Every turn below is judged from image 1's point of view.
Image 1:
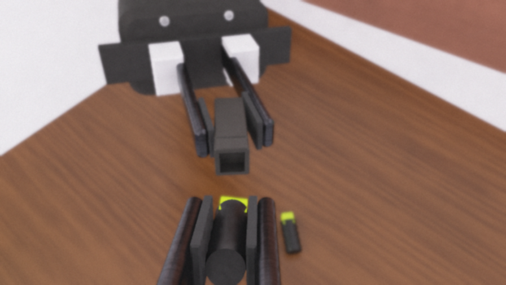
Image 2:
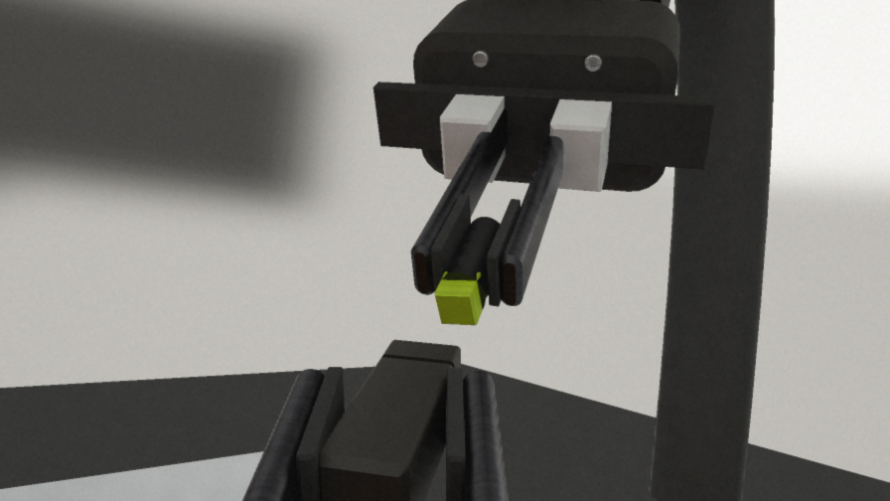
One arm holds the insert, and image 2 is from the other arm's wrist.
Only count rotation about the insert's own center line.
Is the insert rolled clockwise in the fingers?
yes
